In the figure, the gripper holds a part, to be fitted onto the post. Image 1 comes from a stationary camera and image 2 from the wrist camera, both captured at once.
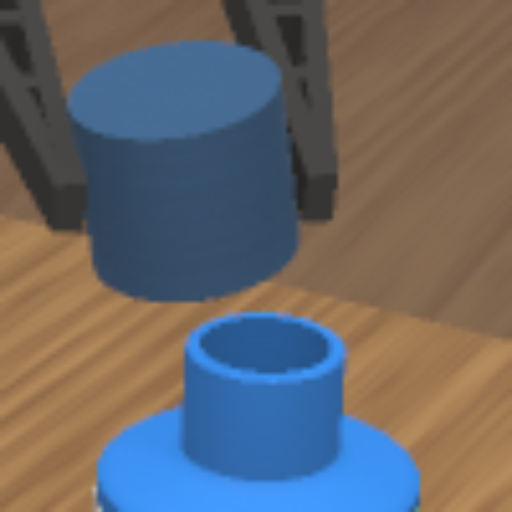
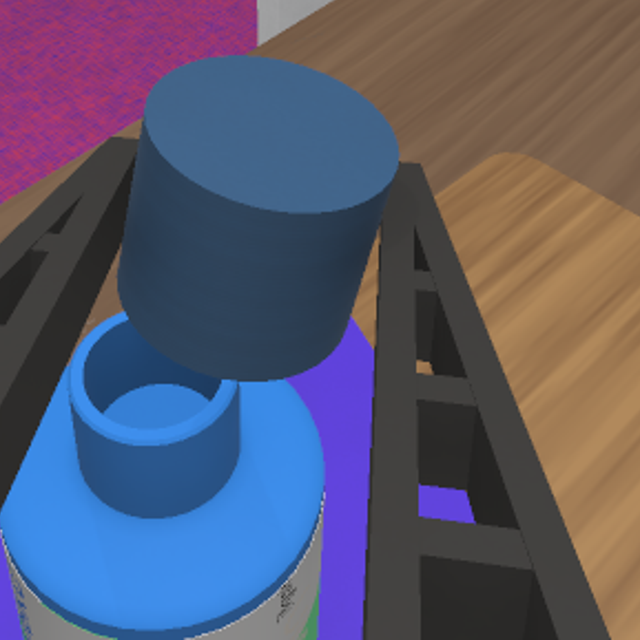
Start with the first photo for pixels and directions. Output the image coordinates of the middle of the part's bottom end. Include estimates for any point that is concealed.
(196, 249)

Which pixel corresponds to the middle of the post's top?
(265, 344)

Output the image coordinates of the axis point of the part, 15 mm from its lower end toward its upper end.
(183, 157)

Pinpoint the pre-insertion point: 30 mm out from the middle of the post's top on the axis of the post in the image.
(276, 153)

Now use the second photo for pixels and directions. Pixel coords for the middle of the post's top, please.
(153, 368)

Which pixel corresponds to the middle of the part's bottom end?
(233, 289)

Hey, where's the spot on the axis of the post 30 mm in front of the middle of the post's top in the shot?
(140, 203)

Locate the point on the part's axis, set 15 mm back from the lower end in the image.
(255, 198)

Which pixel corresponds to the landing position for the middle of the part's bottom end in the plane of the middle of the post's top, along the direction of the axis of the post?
(235, 372)

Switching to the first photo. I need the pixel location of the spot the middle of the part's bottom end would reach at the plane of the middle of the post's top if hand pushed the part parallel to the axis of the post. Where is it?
(192, 351)

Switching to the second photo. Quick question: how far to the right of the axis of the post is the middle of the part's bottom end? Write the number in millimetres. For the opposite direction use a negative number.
11.1

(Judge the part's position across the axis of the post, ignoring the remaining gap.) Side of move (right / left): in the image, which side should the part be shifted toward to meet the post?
Left

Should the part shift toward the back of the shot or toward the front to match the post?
Toward the back

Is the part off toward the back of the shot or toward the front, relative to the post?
Toward the front

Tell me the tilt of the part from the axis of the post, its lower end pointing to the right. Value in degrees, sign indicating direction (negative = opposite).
-11

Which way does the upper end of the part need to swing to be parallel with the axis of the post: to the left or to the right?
Left

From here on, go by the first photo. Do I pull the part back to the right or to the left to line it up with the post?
right

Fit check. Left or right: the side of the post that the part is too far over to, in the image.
Left
